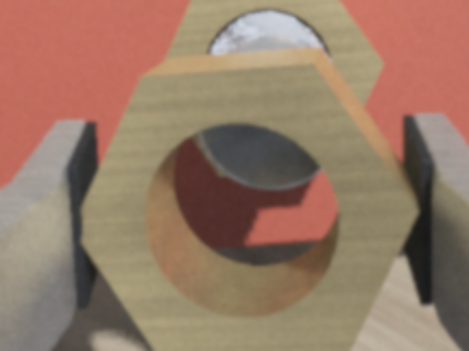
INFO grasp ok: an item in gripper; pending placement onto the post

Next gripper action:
Tilt the item's rear end 6° to the right, pivoting on its leading end. Shift the item 2.2 mm to the right and 9.5 mm toward the top of the picture. Then guide it straight on.
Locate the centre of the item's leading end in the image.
[256, 182]
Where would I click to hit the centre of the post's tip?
[271, 114]
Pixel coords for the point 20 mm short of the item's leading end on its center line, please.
[240, 219]
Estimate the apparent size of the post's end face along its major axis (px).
146 px
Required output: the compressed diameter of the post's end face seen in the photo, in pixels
143 px
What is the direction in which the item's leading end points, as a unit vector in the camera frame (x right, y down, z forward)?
[0.17, -0.03, 0.99]
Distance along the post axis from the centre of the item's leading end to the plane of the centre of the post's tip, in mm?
Hard to tell from nearly end-on: about 0 to 8 mm. A side view would settle it.
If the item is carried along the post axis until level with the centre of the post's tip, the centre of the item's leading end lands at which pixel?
[256, 177]
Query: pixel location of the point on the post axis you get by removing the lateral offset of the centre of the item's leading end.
[271, 117]
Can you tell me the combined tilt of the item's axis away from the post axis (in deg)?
6°
